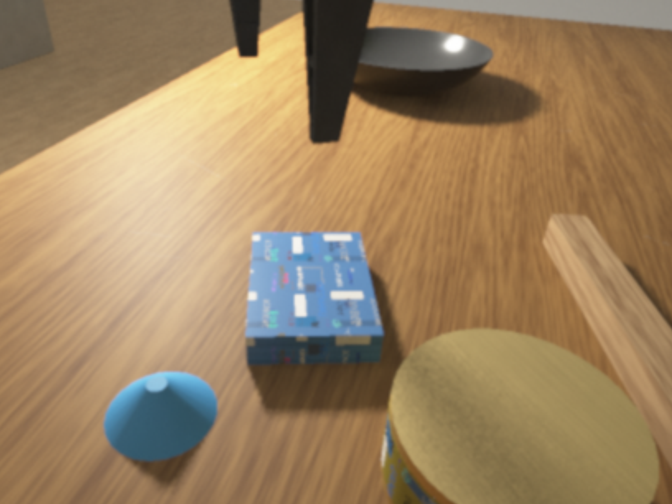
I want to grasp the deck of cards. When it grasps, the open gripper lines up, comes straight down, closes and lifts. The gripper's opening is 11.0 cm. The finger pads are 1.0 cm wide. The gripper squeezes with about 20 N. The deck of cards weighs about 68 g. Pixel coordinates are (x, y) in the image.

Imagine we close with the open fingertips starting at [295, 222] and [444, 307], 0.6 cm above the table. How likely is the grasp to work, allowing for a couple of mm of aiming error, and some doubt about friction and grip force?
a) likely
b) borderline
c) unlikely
c
